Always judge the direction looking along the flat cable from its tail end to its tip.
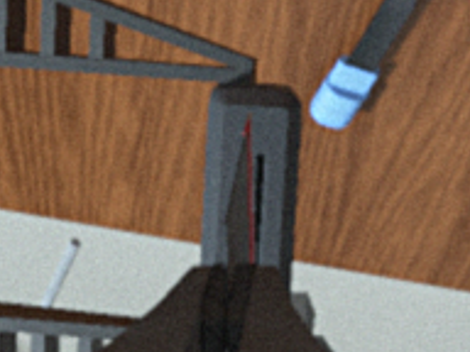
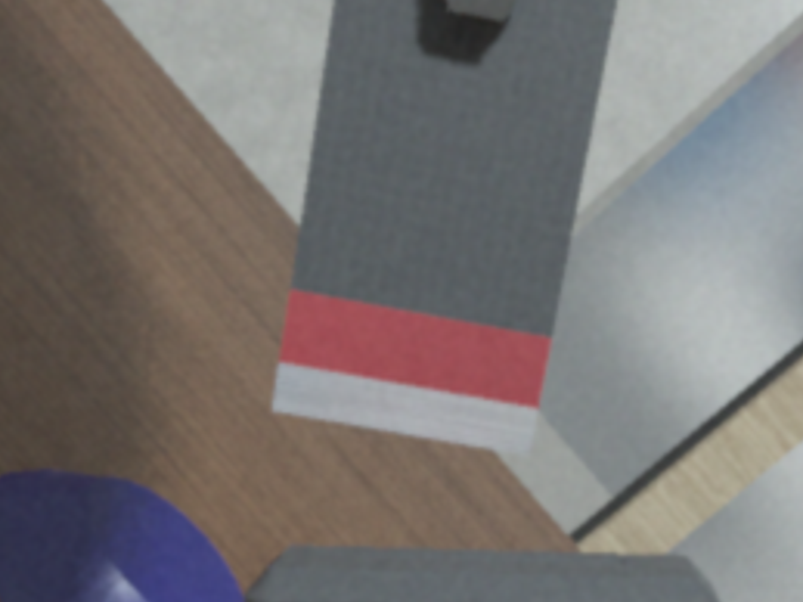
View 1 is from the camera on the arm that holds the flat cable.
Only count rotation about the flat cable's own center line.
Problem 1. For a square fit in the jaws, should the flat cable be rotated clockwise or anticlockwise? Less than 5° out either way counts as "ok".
ok
